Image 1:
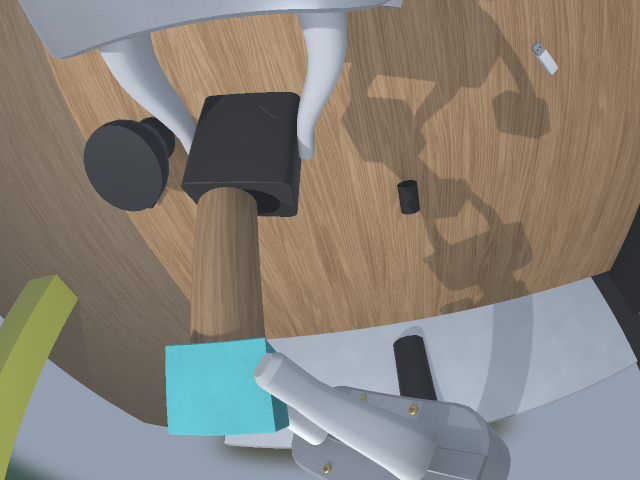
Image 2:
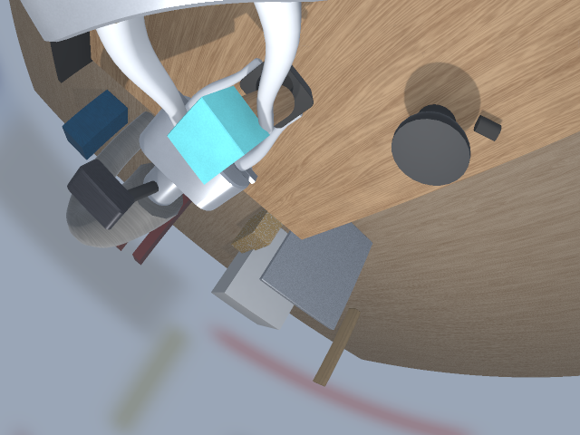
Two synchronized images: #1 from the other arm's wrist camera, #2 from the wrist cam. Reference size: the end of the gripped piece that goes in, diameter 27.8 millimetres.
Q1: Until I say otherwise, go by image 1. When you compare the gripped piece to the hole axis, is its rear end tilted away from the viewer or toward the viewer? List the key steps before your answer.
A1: If it were straight, the gripped piece would be seen about 69° from end-on
It's seen about 51° from end-on
Its rear end leans 69 - 51 = 18° toward the viewer, so its leading end points away from the viewer
Answer: toward
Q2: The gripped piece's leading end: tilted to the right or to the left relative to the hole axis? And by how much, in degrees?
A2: left, 6°
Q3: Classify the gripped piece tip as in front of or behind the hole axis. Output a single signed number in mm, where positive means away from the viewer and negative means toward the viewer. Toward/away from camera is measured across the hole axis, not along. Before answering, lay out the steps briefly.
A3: Leading end at [227, 207], hole at [251, 202]
Gap along the axis ≈ 4.5 mm
Pushed straight in, it lands at [228, 198]
Its miss has a component of 1.0 px toward the viewer
Scale that way ≈ 0.83 px/mm
Offset = 1.0 / 0.83 = 1.2 mm
Answer: -1.2
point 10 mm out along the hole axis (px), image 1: [248, 222]
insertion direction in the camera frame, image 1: [0.04, -0.96, 0.29]
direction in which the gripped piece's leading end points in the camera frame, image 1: [-0.15, -0.84, 0.52]
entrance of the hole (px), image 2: [274, 87]
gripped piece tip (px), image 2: [277, 101]
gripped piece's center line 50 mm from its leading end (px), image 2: [245, 118]
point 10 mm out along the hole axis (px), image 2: [273, 89]
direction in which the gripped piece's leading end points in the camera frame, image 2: [0.35, -0.55, 0.76]
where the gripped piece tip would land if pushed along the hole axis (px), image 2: [277, 100]
